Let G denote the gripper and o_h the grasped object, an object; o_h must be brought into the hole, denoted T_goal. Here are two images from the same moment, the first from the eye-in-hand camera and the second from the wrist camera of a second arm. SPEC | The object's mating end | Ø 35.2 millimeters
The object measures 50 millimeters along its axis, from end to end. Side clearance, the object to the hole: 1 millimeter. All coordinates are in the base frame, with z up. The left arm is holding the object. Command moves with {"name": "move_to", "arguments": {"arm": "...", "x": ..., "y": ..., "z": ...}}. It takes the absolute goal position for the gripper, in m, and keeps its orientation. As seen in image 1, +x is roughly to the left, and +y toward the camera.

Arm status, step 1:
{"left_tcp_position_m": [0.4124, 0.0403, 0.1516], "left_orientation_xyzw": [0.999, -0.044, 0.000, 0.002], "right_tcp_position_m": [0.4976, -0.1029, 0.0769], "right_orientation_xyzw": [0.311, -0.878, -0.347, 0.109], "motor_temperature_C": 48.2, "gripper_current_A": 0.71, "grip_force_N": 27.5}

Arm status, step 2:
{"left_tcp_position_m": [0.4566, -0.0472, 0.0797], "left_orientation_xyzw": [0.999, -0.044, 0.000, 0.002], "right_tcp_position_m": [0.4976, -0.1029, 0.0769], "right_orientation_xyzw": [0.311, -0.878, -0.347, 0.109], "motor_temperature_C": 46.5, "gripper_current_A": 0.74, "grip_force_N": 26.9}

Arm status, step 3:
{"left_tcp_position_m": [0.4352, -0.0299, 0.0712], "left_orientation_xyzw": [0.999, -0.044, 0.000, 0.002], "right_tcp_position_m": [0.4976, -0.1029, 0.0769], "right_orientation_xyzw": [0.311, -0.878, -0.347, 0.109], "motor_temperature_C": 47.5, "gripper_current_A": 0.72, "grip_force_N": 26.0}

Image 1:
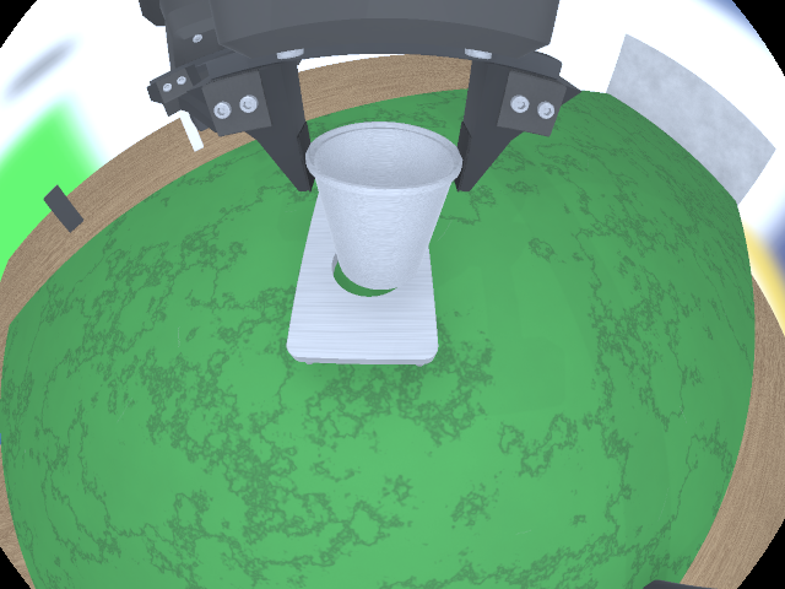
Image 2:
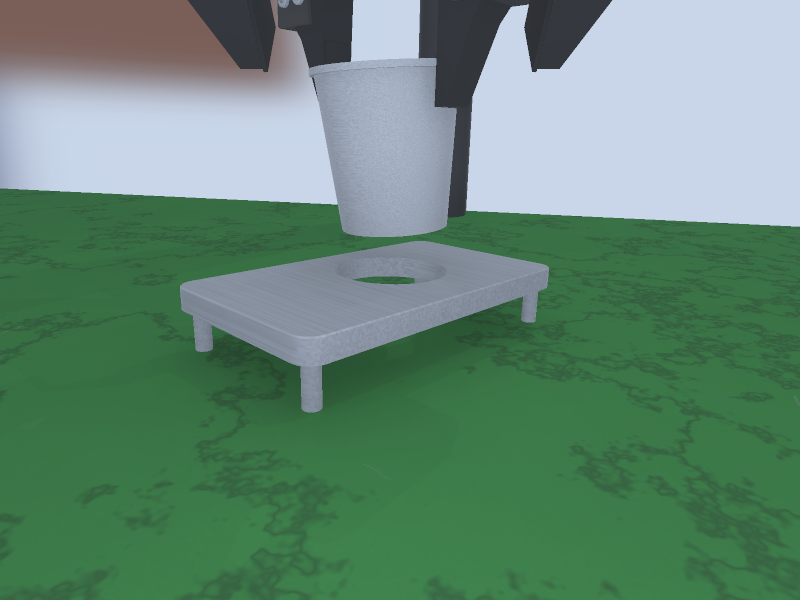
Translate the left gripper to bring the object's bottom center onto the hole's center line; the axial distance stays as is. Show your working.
Now at [0.4352, -0.0299, 0.0712]
Move by [0.0043, -0.0069, 0.0000]
x: 0.4352 + 0.0043 = 0.4395
y: -0.0299 - 0.0069 = -0.0368
z: 0.0712 + 0.0000 = 0.0712
Answer: {"name": "move_to", "arguments": {"arm": "left", "x": 0.4395, "y": -0.0368, "z": 0.0712}}
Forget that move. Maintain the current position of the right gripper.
{"name": "move_to", "arguments": {"arm": "right", "x": 0.4976, "y": -0.1029, "z": 0.0769}}
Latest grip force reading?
26.0 N
